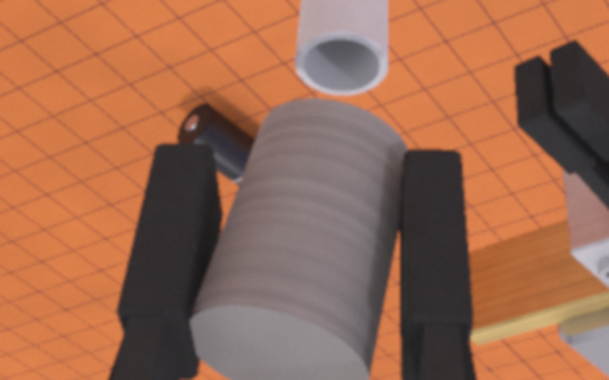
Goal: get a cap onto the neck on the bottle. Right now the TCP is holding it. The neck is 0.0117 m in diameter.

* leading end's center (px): (335, 148)
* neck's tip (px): (341, 65)
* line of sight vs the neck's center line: 49 degrees
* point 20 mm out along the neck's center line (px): (333, 211)
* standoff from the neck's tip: 12 mm
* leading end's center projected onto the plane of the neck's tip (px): (340, 65)
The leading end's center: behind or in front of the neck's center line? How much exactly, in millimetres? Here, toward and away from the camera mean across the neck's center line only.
0 mm
